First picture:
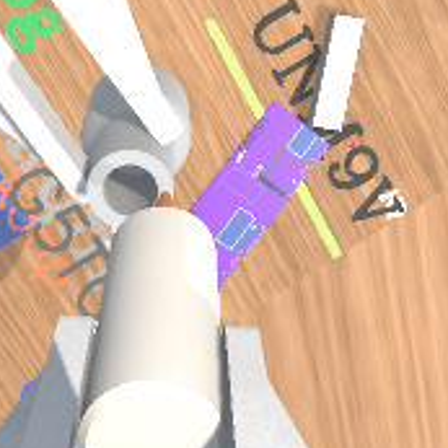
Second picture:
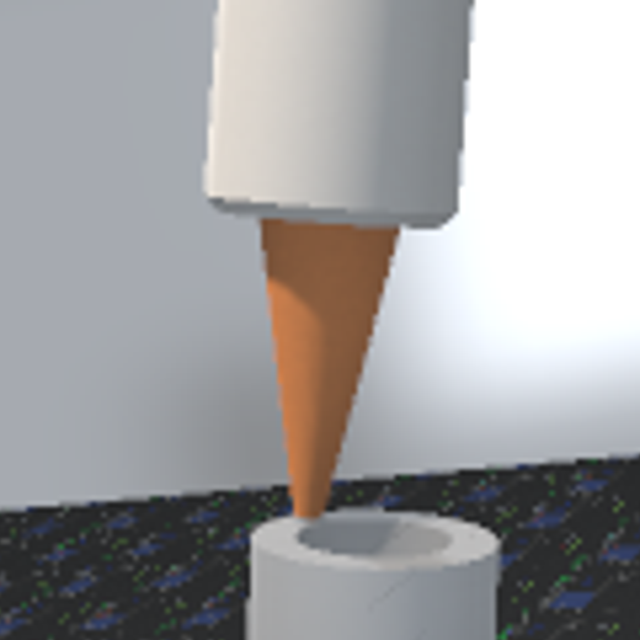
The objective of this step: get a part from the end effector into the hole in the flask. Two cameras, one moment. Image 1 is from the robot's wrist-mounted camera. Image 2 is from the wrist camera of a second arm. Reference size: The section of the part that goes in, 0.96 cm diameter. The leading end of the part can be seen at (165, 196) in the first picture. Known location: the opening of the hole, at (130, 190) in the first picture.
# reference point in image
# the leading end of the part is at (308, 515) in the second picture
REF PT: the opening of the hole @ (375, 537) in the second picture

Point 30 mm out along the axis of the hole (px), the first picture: (121, 270)

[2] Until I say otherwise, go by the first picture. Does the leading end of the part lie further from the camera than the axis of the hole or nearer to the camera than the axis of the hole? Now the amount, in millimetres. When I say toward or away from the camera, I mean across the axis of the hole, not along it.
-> 0.7 mm further

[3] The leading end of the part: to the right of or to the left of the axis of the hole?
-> Right

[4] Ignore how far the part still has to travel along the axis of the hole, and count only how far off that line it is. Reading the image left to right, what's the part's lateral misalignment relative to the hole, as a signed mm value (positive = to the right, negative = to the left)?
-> +6.6 mm
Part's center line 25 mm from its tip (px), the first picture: (161, 267)
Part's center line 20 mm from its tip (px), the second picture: (330, 217)
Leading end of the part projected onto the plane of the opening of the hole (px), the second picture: (308, 518)

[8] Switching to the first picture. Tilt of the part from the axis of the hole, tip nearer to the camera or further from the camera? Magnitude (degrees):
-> 2° nearer

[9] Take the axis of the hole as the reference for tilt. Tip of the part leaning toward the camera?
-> Yes
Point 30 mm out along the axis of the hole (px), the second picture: (389, 69)

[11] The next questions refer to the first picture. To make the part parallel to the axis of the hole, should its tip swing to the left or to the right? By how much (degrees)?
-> 1° left
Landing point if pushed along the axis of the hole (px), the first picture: (165, 196)
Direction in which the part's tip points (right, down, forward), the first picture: [0.02, -0.30, 0.95]

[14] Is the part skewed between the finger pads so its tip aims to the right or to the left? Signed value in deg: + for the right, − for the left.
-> 0

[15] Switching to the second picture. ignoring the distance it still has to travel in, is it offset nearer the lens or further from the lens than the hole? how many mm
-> further from the lens, 4.9 mm
